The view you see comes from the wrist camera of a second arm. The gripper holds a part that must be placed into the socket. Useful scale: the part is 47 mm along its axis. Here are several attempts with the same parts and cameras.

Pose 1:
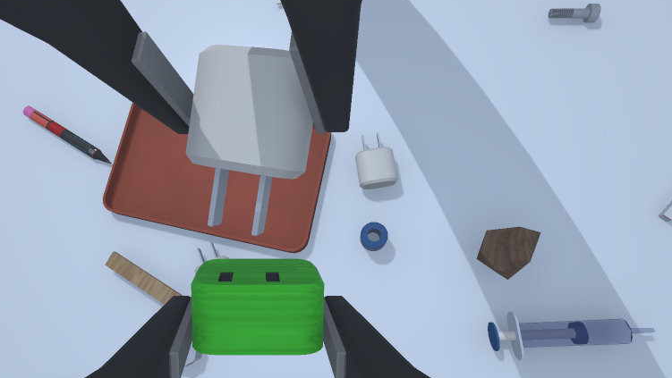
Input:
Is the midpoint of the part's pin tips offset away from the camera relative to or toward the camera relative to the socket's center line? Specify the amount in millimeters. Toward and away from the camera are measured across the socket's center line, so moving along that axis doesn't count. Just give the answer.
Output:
2 mm away
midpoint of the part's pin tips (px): (235, 230)
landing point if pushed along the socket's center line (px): (235, 274)

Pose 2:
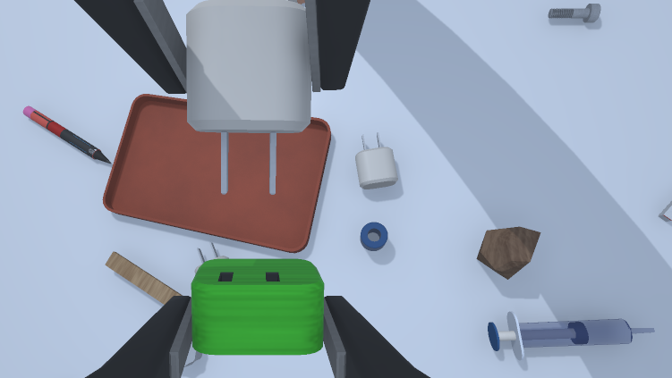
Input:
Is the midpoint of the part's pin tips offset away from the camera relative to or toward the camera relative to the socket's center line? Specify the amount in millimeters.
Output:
0 mm
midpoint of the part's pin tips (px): (248, 193)
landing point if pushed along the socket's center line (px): (248, 276)

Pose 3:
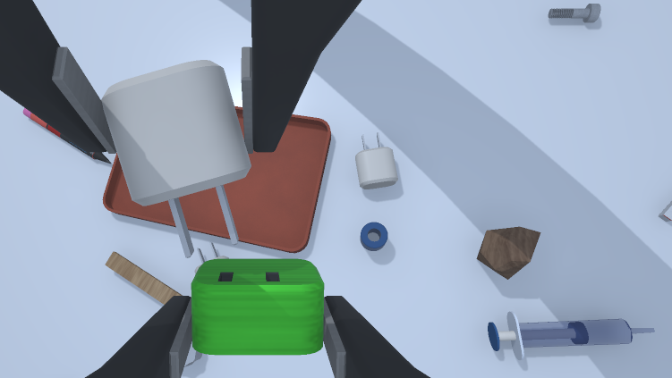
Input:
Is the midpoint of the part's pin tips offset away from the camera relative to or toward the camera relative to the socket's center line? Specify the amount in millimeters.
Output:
0 mm
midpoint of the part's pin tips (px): (213, 249)
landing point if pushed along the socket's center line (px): (213, 277)

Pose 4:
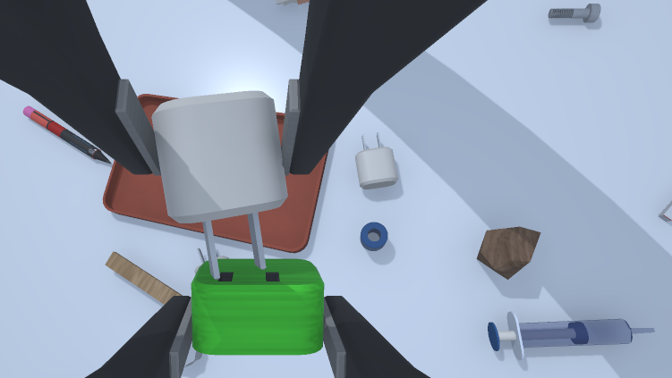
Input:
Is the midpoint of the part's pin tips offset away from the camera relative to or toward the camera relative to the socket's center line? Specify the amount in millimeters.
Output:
0 mm
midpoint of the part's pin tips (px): (238, 272)
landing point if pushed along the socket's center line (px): (238, 276)

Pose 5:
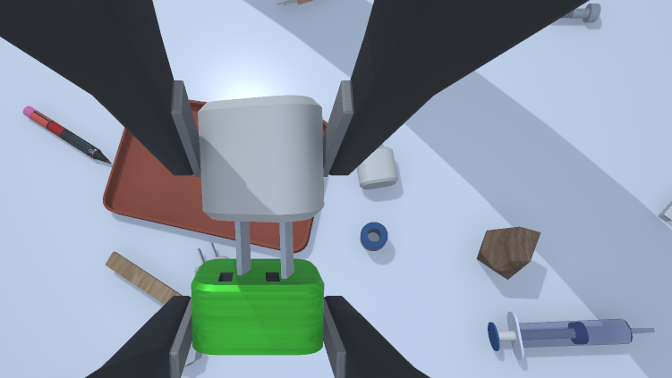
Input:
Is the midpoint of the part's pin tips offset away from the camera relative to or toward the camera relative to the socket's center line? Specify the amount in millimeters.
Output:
0 mm
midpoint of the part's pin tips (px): (265, 274)
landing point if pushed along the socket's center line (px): (265, 276)

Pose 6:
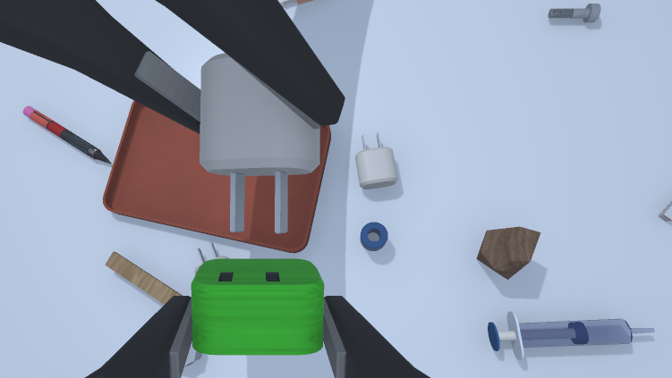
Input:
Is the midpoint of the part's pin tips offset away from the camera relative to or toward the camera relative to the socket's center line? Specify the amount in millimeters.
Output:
0 mm
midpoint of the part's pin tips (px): (258, 232)
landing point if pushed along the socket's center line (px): (258, 276)

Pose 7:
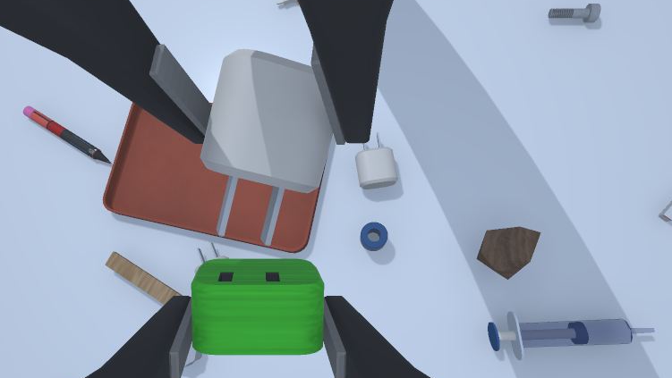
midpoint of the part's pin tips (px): (242, 238)
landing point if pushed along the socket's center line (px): (242, 276)

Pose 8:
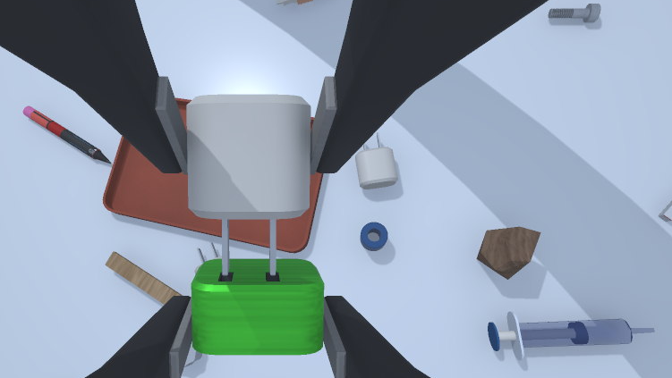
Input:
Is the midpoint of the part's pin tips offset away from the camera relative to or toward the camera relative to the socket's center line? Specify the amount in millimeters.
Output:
0 mm
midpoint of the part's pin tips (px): (249, 272)
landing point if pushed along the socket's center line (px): (249, 276)
